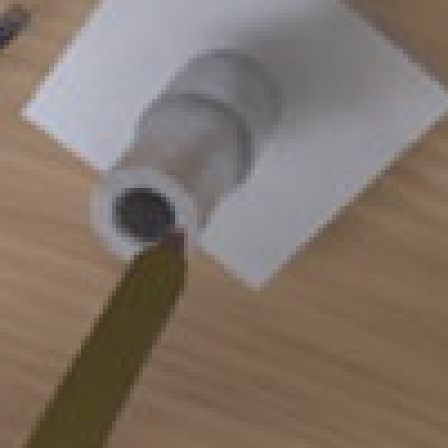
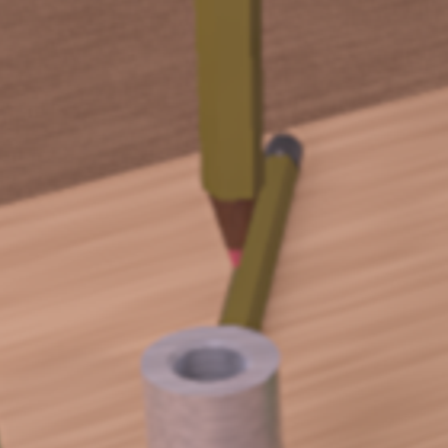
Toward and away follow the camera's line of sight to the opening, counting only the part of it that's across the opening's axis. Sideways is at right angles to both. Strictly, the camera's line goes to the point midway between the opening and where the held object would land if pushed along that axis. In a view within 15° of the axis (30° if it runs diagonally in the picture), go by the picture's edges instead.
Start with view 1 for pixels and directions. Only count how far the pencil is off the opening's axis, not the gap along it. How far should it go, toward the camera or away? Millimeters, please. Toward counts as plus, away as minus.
-8.9 mm
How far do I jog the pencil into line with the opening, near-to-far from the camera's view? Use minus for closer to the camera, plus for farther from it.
+8.9 mm
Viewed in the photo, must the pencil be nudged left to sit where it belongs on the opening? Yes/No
Yes
